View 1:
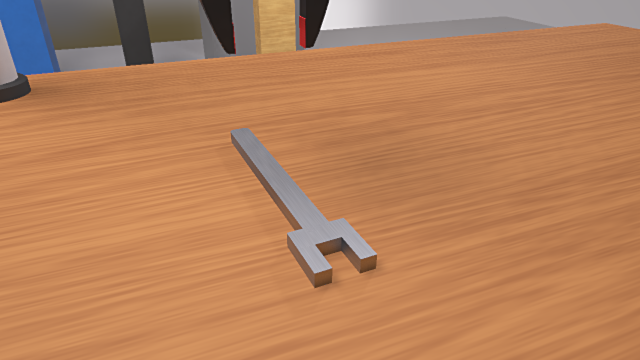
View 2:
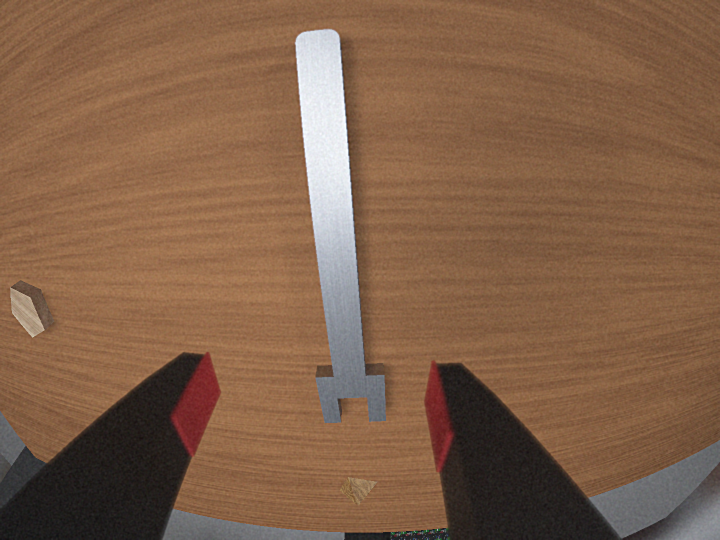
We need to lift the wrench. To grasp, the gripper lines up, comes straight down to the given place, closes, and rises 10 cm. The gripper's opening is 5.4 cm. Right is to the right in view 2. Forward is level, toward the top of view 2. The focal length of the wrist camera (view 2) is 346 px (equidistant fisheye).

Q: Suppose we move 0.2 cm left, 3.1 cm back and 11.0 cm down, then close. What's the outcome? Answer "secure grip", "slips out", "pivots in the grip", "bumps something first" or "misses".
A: secure grip

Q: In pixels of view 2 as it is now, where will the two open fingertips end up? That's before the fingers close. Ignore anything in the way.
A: (292, 283) and (388, 285)

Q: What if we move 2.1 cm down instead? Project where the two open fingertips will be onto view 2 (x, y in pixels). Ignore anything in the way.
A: (238, 328) and (417, 333)

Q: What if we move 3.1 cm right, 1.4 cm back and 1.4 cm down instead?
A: (341, 383) and (511, 379)
